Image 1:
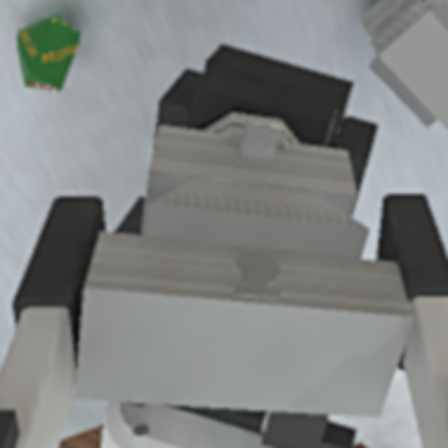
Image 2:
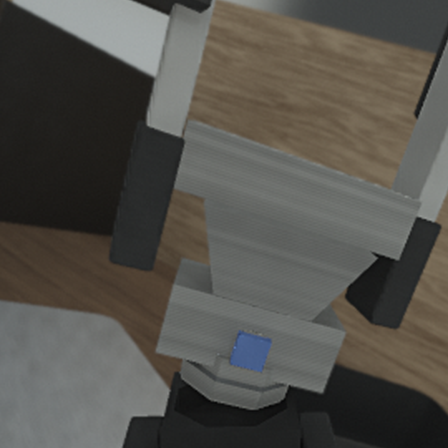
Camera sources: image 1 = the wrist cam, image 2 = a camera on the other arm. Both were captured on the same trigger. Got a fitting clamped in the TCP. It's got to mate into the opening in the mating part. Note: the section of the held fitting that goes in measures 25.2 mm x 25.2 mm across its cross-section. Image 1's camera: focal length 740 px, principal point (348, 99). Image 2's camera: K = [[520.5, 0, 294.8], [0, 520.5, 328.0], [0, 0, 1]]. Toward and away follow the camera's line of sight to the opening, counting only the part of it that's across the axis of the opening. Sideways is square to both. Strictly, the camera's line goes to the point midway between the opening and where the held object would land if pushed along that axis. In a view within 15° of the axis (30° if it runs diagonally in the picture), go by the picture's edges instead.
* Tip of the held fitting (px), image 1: (246, 164)
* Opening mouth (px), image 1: (249, 164)
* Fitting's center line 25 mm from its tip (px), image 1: (246, 237)
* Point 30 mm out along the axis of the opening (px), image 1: (204, 242)
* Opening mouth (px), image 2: (231, 398)
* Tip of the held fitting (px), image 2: (231, 380)
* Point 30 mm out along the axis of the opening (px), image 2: (231, 278)
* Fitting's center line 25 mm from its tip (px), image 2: (262, 286)
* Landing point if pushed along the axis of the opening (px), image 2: (231, 393)
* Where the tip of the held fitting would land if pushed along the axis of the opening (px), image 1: (251, 156)

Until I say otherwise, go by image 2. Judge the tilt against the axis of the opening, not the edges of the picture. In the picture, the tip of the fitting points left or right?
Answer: left

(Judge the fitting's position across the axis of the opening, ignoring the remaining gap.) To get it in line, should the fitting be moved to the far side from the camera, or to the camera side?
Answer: To the camera side, 2.2 mm.

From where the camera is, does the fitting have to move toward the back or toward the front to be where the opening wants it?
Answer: front

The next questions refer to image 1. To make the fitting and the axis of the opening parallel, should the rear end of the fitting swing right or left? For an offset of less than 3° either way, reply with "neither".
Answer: Left
